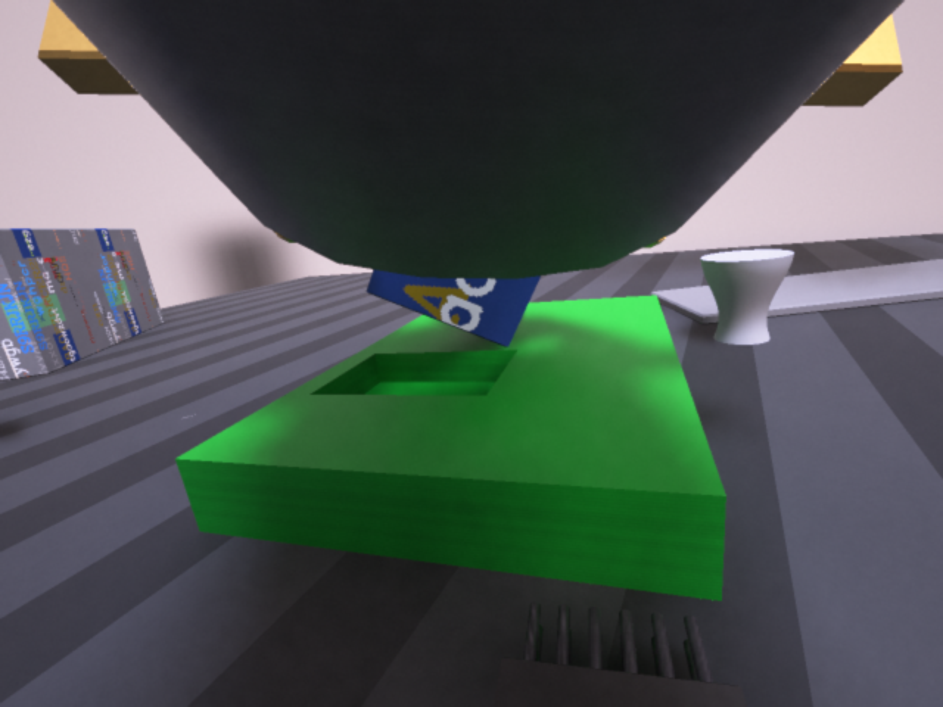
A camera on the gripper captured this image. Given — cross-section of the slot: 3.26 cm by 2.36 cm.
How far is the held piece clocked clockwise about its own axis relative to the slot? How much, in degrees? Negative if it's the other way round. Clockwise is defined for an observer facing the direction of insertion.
-17
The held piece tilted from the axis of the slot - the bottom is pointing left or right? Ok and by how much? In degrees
28° left
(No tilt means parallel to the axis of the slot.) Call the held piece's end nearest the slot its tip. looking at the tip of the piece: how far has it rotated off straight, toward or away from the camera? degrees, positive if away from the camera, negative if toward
+8°
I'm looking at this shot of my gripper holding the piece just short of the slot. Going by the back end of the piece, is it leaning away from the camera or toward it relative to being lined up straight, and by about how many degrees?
Toward the camera, 8°
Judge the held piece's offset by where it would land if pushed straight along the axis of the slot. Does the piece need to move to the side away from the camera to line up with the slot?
No
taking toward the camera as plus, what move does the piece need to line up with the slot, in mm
+18.3 mm
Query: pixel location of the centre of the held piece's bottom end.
(442, 307)
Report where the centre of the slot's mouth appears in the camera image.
(420, 370)
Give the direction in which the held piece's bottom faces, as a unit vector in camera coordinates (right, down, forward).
[-0.38, 0.87, 0.33]
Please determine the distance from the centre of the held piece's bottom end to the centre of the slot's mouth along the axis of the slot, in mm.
8.0
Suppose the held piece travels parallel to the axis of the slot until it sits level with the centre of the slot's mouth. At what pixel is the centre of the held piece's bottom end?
(446, 342)
